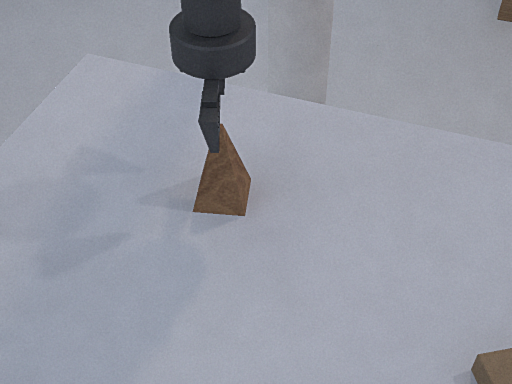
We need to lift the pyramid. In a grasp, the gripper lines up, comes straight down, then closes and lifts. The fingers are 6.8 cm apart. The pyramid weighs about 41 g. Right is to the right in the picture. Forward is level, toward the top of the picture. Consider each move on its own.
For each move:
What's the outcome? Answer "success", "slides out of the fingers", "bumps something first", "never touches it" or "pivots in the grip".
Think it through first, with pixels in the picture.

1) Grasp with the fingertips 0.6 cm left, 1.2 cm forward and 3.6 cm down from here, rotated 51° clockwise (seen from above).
Open fingertips: [180, 160] and [244, 128]
Their height above the table: 5.1 cm
Way in: clear.
The fingers overlap it by 1.4 cm from their tips.
They meet a corner or a slope.
That's too steep for friction to hold.
Answer: slides out of the fingers

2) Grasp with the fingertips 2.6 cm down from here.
Open fingertips: [216, 172] and [221, 118]
Their height above the table: 6.1 cm
Way in: clear.
The fingers overlap it by 2.1 cm from their tips.
Width at the pads: 1.6 cm
Once gripped, the pads press on it about 15° from head-on.
Weight: about 41 g
Center of mass: [221, 176], 0.1 cm horizontally from the middle of where it's gripped
The pads can hold that.
Answer: success

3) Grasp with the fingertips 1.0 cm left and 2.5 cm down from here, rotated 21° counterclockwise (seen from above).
Open fingertips: [195, 118] and [219, 169]
Their height above the table: 6.3 cm
Way in: clear.
The fingers overlap it by 1.0 cm from their tips.
They meet a corner or a slope.
That's too steep for friction to hold.
Answer: slides out of the fingers

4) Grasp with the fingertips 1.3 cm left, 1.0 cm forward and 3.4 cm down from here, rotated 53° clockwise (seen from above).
Open fingertips: [171, 159] and [238, 128]
Their height above the table: 5.4 cm
Way in: clear.
The fingers overlap it by 0.4 cm from their tips.
They meet a corner or a slope.
That's too steep for friction to hold.
Answer: slides out of the fingers

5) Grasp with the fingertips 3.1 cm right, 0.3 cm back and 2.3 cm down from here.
Open fingertips: [255, 171] and [257, 117]
Their height above the table: 6.5 cm
Way in: clear.
Between the pads: nothing. They close 2.0 cm to the side of it.
Answer: never touches it

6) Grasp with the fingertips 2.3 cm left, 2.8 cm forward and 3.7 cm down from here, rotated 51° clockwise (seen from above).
Open fingertips: [161, 148] and [225, 116]
Their height above the table: 5.1 cm
Way in: clear.
Between the pads: nothing. They close 1.9 cm to the side of it.
Answer: never touches it
